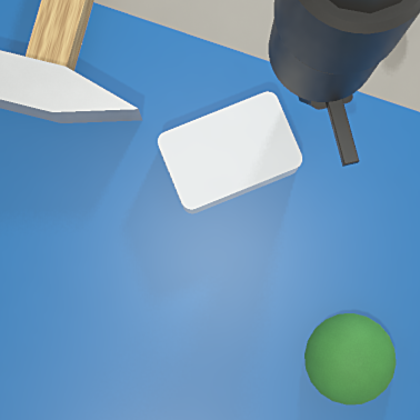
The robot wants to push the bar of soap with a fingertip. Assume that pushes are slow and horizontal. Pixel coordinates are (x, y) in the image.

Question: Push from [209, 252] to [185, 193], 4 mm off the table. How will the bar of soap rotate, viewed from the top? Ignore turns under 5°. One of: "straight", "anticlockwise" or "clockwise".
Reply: clockwise
